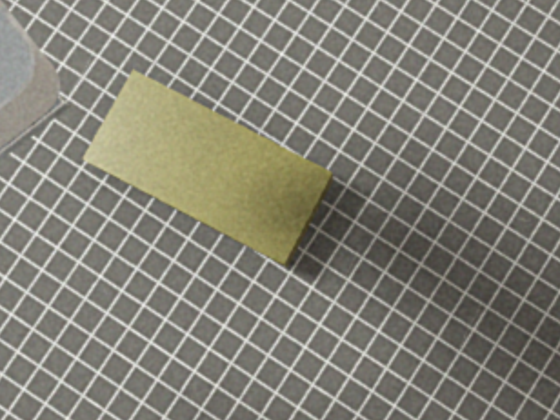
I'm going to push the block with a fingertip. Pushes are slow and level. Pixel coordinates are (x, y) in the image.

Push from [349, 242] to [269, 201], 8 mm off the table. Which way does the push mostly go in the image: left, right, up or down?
left

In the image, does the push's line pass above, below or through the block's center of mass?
Through it

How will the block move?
It slides along with almost no turn.
